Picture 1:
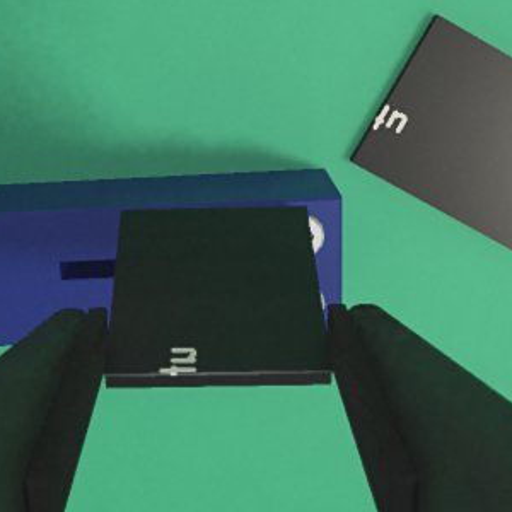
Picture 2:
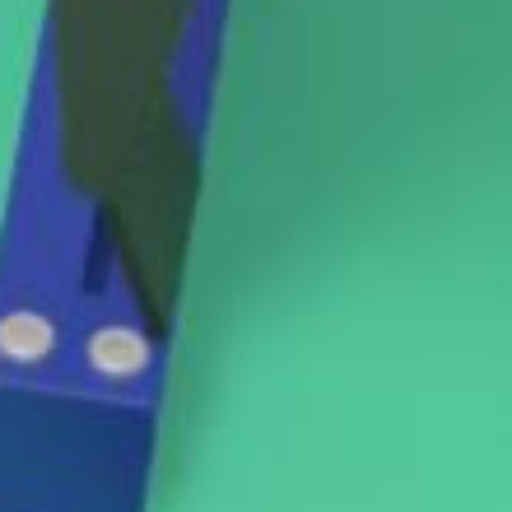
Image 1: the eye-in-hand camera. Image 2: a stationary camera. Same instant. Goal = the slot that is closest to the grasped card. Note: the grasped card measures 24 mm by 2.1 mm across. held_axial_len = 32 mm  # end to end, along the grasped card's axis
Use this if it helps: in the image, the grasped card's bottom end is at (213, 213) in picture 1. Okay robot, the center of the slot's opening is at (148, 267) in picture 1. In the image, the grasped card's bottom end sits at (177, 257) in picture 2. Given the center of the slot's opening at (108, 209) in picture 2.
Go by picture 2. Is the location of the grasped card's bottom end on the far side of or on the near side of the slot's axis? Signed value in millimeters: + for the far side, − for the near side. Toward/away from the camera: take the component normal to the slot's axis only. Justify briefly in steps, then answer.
Picture 2: leading end at (177, 257), slot at (108, 209)
Picture 1: leading end at (213, 213), slot at (148, 267)
Let g be the gap along the axis, d the offset away from picture 2's camera, and s the offset to the right in picture 2
s ≈ 7.6 mm
In picture 2 it looks -3.9 mm out along the axis: 0.71 g + 0.71 d - 0.01 s = -3.9
In picture 1 it looks 6.7 mm across the axis (right is positive): -0.95 d - 0.3 s = 6.7
Solving: g = 4.1 mm, d = -9.5 mm
Final answer: -9.5
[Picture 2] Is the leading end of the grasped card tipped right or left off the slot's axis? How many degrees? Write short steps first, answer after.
Leading end at (177, 257)
10 mm back along its center line: (150, 187)
If it were straight, that would be at (187, 188)
The difference has a component of 35.8 px left
At about 9.98 px/mm, that's 35.8 / 9.98 = 3.6 mm
Its rear end leans asin(3.6 / 10) = 21° that way, so its leading end points right
Final answer: 21° right
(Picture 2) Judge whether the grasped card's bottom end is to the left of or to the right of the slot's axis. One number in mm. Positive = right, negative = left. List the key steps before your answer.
Leading end at (177, 257), slot at (108, 209)
Gap along the axis ≈ 4.0 mm
Pushed straight in, it lands at (173, 284)
Its miss has a component of 74.5 px right
Scale that way ≈ 9.75 px/mm
Offset = 74.5 / 9.75 = 7.6 mm
Final answer: 7.6
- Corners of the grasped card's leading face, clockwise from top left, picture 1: (121, 208), (306, 204), (305, 218), (122, 222)
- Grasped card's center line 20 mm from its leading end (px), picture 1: (216, 309)
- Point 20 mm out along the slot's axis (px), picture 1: (138, 312)
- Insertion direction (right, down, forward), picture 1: [0.04, -0.33, 0.94]
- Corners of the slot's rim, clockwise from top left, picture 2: (111, 126), (134, 130), (104, 294), (80, 290)
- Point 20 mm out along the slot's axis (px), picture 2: (126, 70)
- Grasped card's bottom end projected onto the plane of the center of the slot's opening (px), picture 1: (213, 207)
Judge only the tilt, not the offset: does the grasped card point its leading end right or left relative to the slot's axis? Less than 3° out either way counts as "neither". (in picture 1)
neither
